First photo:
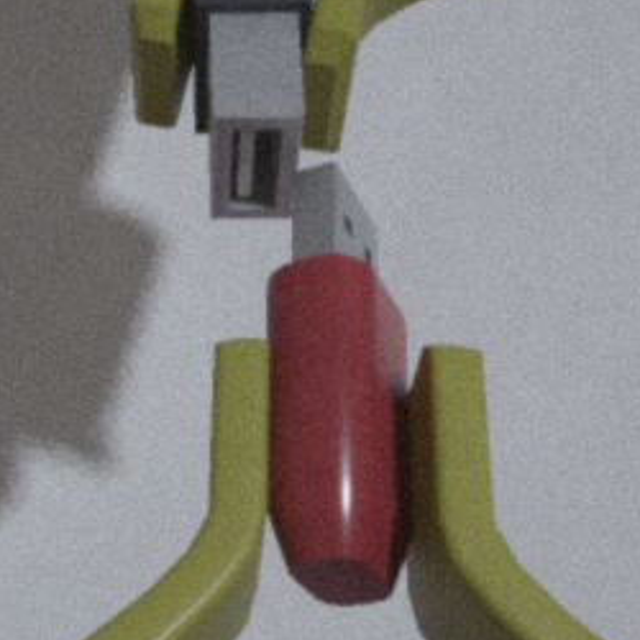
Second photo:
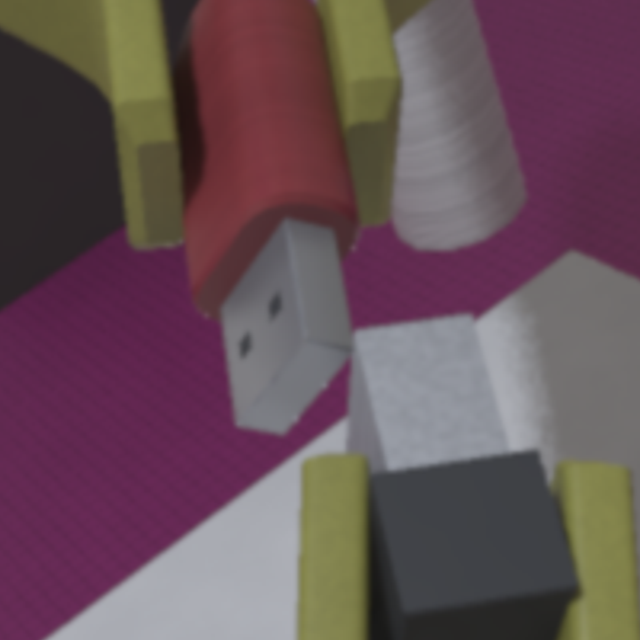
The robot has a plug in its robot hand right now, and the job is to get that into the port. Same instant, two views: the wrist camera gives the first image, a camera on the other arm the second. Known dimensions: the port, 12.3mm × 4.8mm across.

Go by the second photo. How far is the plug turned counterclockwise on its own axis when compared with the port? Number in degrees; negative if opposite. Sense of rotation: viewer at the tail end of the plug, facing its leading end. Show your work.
Across its leading end, its midline runs from [268, 385] to [319, 395]
Matched to the port, that would run from [265, 393] to [323, 387]
So it's rolled about 27° counterclockwise
=> 27
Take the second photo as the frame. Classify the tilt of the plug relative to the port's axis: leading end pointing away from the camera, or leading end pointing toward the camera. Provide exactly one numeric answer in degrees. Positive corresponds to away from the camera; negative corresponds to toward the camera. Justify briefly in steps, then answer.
Leading end at [294, 390]
30 mm back along its center line: [250, 104]
If it were straight, that would be at [231, 104]
The difference has a component of 3.9 px away from the camera
At about 8.3 px/mm, that's 3.9 / 8.3 = 0.5 mm
Its tail end leans asin(0.5 / 30) = 1° that way, so its leading end points toward the camera
=> -1
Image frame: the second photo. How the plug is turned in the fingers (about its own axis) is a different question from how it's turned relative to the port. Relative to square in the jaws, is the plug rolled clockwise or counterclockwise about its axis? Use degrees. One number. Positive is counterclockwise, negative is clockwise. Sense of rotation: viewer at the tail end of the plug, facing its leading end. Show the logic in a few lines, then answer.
Across its leading end, its midline runs from [268, 385] to [319, 395]
Square in the fingers, that would run from [265, 393] to [323, 387]
So it's rolled about 27° counterclockwise
=> 27
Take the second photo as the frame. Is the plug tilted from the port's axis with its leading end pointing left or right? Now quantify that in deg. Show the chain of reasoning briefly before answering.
Leading end at [294, 390]
30 mm back along its center line: [250, 104]
If it were straight, that would be at [231, 104]
The difference has a component of 17.6 px right
At about 11.61 px/mm, that's 17.6 / 11.61 = 1.5 mm
Its tail end leans asin(1.5 / 30) = 3° that way, so its leading end points left
=> 3° left
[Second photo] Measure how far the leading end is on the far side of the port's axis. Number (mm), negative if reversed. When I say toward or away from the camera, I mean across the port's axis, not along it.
0.6
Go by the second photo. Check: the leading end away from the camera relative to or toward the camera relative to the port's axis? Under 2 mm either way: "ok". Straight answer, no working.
ok
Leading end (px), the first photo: [335, 200]
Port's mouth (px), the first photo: [255, 171]
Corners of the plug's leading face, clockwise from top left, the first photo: [291, 170], [334, 158], [377, 227], [337, 238]
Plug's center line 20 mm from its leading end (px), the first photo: [338, 372]
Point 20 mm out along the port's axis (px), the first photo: [262, 341]
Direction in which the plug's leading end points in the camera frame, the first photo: [0.04, -0.89, 0.45]
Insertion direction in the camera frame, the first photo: [-0.01, -0.89, 0.46]
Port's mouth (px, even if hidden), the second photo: [404, 383]
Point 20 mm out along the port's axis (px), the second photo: [353, 183]
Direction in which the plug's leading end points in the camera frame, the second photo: [0.12, 0.88, -0.45]
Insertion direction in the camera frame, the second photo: [0.17, 0.88, -0.44]
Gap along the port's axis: 2.2 mm
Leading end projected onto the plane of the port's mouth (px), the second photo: [299, 413]
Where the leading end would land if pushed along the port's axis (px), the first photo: [334, 183]
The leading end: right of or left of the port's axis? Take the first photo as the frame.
Right
